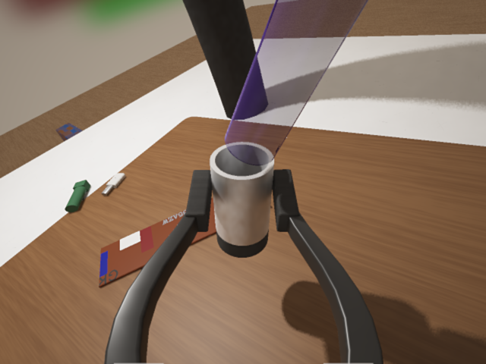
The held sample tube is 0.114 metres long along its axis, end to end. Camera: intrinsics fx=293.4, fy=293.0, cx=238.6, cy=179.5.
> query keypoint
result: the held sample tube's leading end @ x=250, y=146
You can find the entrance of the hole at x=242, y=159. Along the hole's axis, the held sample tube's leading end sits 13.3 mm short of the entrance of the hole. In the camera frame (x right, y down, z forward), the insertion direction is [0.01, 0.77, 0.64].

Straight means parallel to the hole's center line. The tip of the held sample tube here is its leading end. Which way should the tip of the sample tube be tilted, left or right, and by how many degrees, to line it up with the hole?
Right, 18 degrees

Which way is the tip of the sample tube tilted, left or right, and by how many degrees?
Left, 18 degrees

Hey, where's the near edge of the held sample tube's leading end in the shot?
x=248, y=163

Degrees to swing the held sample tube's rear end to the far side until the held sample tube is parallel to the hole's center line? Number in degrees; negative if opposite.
12

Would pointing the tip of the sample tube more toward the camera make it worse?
No

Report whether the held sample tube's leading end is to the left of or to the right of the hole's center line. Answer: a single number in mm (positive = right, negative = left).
4.1

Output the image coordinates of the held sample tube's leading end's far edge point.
x=251, y=130

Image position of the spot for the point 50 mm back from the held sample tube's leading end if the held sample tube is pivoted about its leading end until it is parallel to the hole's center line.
x=251, y=35

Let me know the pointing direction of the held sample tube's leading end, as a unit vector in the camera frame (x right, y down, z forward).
[-0.30, 0.59, 0.75]

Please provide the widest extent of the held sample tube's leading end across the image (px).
48 px

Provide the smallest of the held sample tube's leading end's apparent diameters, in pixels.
32 px

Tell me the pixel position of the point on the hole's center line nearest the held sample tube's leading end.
x=241, y=138

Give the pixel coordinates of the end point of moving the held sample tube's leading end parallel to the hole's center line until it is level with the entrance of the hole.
x=249, y=167

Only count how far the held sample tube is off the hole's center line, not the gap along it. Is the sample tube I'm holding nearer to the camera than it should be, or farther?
It's nearer than it should be.

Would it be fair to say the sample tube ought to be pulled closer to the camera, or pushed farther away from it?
pushed

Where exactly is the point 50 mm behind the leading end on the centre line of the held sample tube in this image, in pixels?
x=295, y=52

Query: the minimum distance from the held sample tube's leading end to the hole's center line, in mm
8.6 mm
